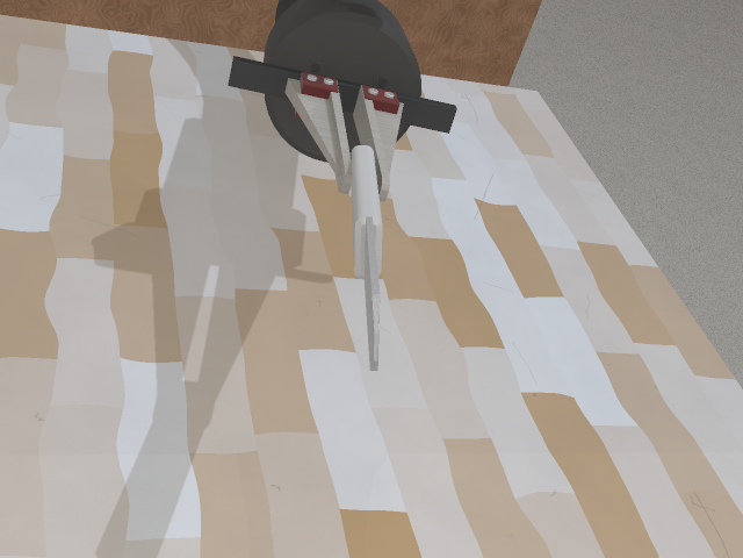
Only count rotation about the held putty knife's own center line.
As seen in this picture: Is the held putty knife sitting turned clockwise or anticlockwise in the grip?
Anticlockwise

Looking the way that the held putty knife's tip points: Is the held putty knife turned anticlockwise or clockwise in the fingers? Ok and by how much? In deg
Clockwise, 13°
